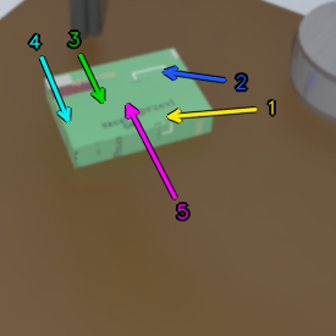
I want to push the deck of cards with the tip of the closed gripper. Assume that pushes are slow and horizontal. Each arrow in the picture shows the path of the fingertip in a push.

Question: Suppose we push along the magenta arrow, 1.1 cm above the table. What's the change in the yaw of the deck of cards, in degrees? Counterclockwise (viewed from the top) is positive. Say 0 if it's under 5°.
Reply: 0
